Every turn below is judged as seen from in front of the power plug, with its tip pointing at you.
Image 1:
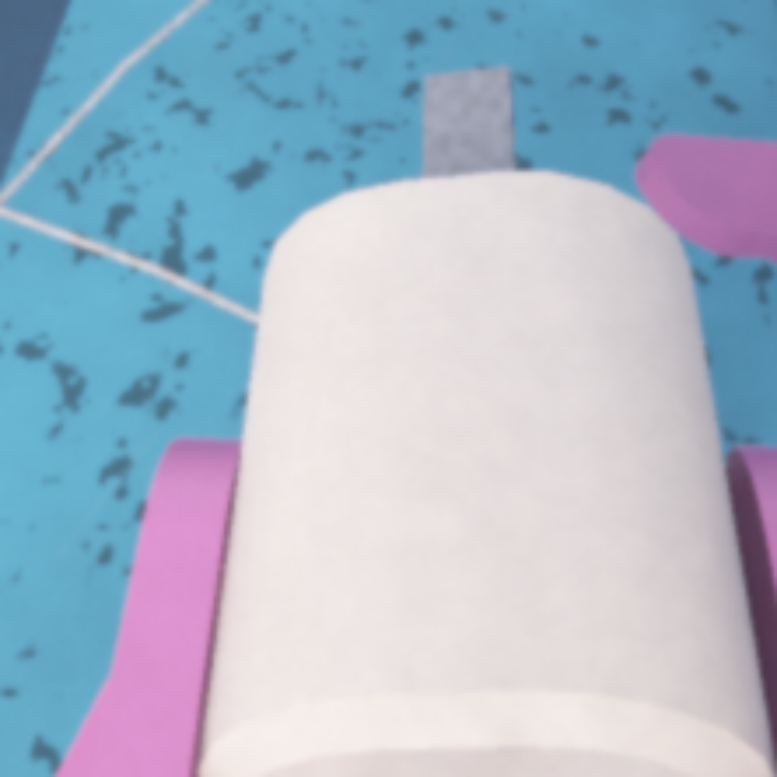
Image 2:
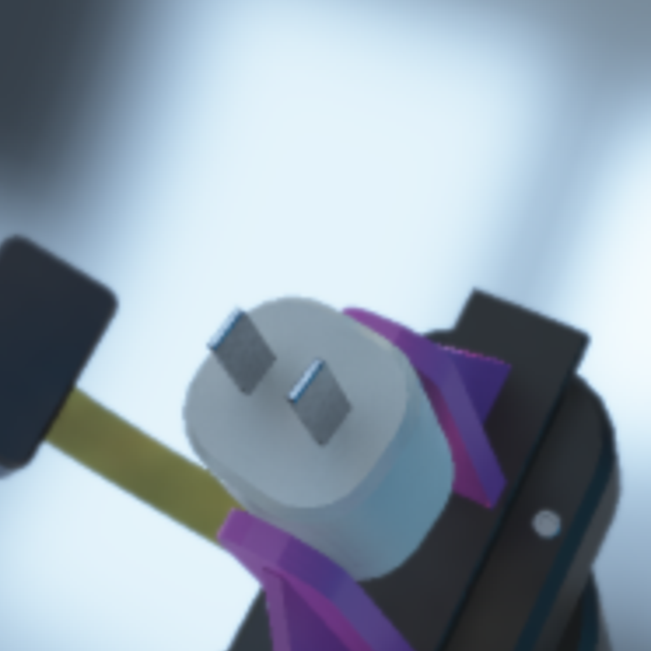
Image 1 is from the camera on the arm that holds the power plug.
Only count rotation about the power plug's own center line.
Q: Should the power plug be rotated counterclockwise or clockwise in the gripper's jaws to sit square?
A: Counterclockwise

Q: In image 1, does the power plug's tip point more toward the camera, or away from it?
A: Away
